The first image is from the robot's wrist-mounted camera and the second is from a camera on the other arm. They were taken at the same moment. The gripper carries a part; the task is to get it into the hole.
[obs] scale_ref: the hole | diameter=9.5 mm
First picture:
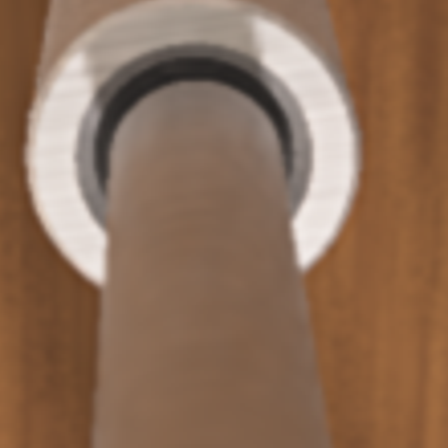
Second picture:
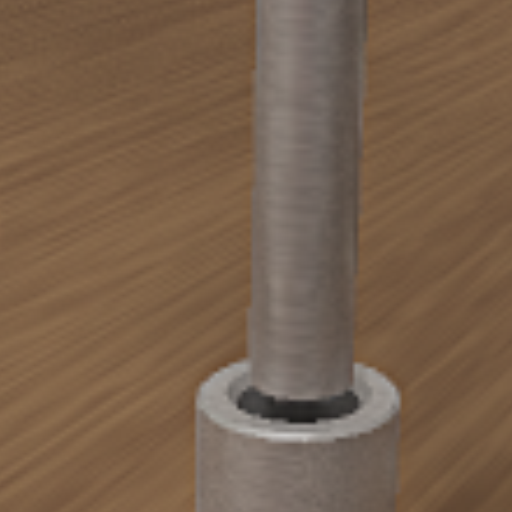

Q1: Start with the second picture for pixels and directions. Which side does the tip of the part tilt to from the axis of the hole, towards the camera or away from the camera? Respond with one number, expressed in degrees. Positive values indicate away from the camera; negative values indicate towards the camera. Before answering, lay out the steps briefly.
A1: If it were straight, the part would be seen about 66° from end-on
It's seen about 67° from end-on
Its back end leans 67 - 66 = 1° away from the camera, so its tip points towards the camera
Answer: -1
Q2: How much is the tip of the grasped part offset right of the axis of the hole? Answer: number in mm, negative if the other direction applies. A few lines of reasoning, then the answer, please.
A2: Tip at [300, 389], hole at [299, 391]
Gap along the axis ≈ 0.2 mm
Pushed straight in, it lands at [300, 391]
Its miss has a component of 1.3 px right
Scale that way ≈ 12.96 px/mm
Offset = 1.3 / 12.96 = 0.1 mm
Answer: 0.1
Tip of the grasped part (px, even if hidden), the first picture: [195, 158]
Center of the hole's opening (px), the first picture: [194, 159]
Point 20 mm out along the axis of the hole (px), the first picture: [199, 306]
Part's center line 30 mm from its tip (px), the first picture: [208, 395]
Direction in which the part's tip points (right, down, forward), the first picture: [0.00, -0.28, 0.96]
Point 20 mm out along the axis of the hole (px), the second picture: [304, 142]
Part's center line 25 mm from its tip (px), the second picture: [310, 73]
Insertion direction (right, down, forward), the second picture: [-0.04, 0.95, 0.32]
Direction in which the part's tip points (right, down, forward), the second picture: [-0.05, 0.95, 0.31]
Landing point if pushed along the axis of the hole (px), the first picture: [195, 157]
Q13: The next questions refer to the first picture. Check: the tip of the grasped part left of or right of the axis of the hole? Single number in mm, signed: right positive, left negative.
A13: 0.1
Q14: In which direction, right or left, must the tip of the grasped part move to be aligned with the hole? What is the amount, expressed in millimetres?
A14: Left, 0.1 mm
